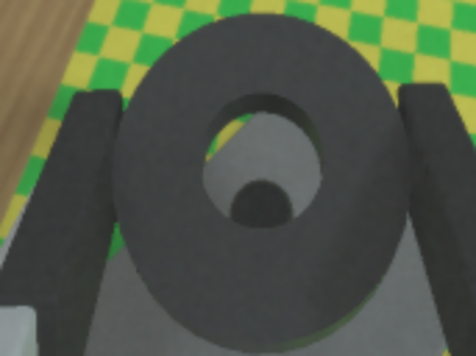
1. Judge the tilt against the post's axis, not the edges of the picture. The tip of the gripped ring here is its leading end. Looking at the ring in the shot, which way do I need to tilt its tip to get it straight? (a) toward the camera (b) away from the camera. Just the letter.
a

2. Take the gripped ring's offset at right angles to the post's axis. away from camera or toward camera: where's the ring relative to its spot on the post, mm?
toward camera, 2 mm

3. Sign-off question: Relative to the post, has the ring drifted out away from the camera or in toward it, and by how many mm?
In toward the camera, 2 mm
